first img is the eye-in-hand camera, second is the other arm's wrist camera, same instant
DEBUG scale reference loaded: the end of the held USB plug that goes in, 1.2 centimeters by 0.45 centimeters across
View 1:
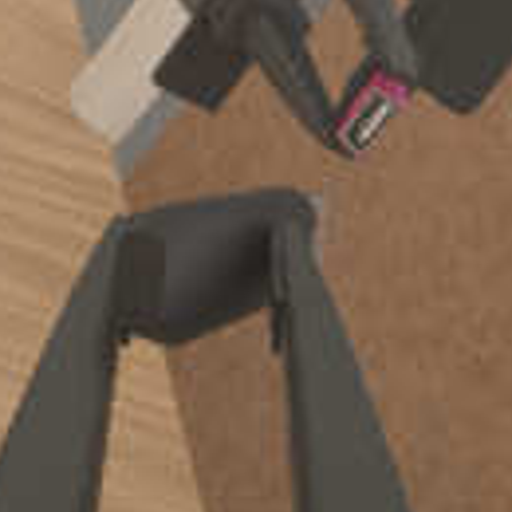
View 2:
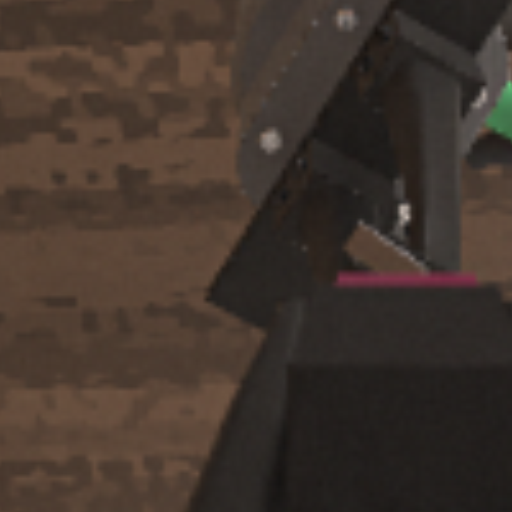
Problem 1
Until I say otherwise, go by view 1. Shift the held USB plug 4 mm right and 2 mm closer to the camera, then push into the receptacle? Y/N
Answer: No. Swing the held USB plug's rear end 18° right and 13° farther from the camera, pivoting on its tip. Turn it 33° clockwise, as seen from its rear end. Then make that move, and guide it straight in.
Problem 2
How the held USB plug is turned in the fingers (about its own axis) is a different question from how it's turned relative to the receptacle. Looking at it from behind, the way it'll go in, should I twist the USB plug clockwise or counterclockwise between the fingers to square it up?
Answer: counterclockwise
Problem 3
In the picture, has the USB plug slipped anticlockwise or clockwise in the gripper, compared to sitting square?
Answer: clockwise
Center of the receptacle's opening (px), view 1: [369, 122]
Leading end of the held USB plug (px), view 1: [313, 232]
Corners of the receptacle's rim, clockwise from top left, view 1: [376, 92], [396, 108], [362, 152], [342, 137]
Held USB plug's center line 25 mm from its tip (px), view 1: [246, 251]
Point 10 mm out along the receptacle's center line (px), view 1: [365, 139]
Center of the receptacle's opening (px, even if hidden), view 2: [407, 310]
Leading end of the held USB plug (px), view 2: [384, 257]
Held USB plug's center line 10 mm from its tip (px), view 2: [391, 271]
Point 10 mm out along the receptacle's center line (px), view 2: [407, 291]
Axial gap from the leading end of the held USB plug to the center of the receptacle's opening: 50 mm
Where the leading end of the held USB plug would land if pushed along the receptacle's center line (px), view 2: [376, 342]
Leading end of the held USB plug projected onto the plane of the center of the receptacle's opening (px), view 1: [348, 125]
